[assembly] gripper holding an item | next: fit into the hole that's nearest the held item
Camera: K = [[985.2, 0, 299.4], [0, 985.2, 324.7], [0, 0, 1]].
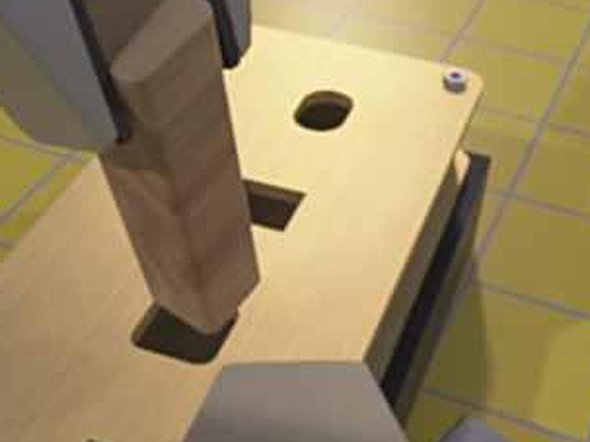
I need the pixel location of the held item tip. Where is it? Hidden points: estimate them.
(206, 287)

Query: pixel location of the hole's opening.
(185, 326)

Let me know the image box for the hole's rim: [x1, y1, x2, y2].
[123, 285, 245, 369]

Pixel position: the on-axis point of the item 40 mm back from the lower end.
(149, 84)

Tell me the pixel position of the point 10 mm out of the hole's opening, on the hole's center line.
(182, 275)

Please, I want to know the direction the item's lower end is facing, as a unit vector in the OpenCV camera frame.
[0.06, 0.47, 0.88]

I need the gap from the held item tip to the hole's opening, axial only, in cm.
1.15 cm

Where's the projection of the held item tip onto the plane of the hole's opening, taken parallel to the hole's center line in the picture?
(209, 346)

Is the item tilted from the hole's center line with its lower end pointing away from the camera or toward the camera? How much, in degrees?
away, 16°

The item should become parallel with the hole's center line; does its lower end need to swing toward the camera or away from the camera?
toward

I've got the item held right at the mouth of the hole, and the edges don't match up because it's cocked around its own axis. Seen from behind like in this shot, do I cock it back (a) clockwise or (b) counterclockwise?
b

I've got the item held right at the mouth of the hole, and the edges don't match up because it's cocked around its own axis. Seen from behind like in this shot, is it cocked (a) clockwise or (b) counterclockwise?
a

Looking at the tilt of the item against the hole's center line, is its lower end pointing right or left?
right

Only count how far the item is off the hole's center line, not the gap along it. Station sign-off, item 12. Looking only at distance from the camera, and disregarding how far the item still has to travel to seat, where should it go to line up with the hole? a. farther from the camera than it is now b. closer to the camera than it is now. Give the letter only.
a

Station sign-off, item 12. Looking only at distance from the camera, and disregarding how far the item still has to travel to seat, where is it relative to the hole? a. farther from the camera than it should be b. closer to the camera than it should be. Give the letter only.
b

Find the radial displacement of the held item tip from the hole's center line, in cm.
0.55 cm

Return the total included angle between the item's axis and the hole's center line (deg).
18°
